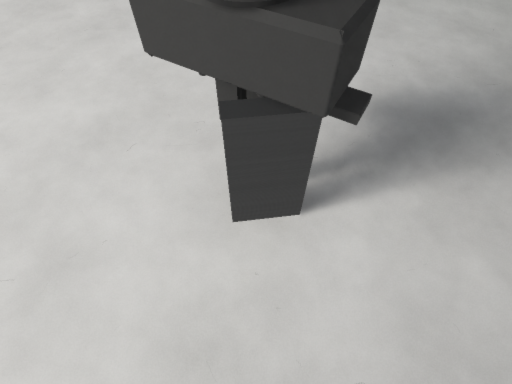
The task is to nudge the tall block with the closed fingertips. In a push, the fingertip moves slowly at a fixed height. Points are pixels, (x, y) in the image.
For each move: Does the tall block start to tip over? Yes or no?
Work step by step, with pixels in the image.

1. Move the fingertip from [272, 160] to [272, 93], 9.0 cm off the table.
Center of mass: [267, 169]
The push is 9.0 cm up, and the edge of the base is 0.8 cm past the center of mass.
Tipping takes table friction over about 0.1, and most tables have more.
Answer: Yes
